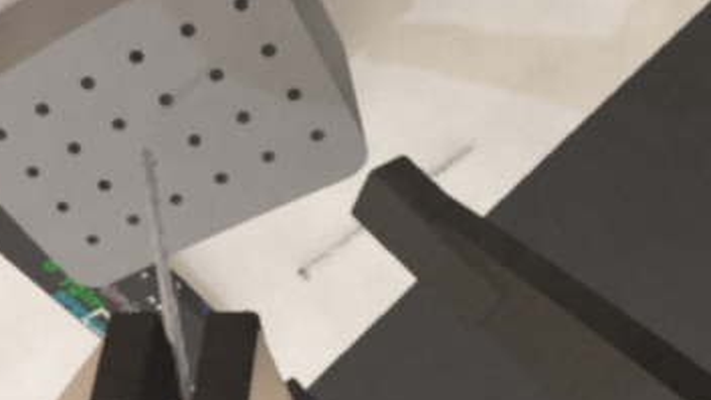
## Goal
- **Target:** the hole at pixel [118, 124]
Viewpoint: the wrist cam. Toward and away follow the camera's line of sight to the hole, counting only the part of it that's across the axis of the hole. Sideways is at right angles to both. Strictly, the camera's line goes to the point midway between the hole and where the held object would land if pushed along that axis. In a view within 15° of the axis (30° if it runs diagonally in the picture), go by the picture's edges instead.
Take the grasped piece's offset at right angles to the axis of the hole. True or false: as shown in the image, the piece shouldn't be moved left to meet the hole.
False
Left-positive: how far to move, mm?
6.4 mm
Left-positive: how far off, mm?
-6.4 mm
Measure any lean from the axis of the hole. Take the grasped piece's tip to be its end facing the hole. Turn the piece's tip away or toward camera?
toward
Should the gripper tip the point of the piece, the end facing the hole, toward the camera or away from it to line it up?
Toward the camera
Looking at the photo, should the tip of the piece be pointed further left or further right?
It should be pointed further right.
